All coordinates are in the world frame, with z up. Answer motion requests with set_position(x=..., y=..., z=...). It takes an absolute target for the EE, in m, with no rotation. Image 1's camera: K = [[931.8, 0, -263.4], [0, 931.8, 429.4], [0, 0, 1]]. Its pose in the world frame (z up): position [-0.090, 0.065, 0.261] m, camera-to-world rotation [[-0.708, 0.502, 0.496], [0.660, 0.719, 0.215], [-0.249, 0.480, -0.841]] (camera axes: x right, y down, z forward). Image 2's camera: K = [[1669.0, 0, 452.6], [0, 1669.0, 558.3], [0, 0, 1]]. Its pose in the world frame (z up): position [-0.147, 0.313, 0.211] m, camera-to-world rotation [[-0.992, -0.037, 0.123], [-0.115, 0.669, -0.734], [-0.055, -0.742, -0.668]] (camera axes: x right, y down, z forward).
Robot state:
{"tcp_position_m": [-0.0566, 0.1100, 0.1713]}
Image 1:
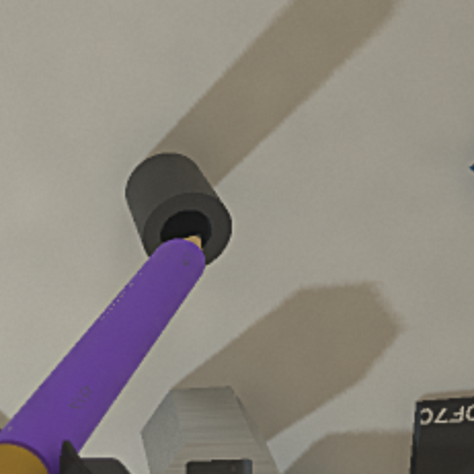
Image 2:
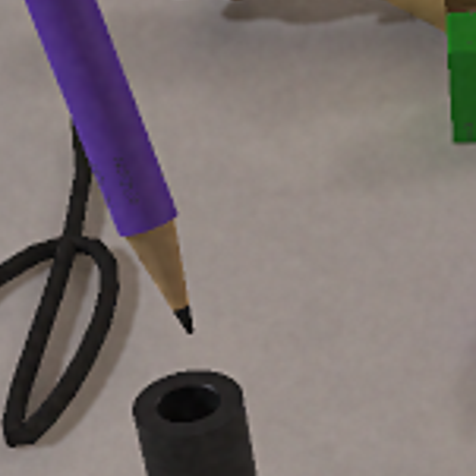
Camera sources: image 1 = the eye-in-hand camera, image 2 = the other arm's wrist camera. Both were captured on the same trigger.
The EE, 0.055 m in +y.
set_position(x=-0.0566, y=0.1650, z=0.1713)
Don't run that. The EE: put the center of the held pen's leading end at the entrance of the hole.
set_position(x=-0.0549, y=0.1119, z=0.1609)
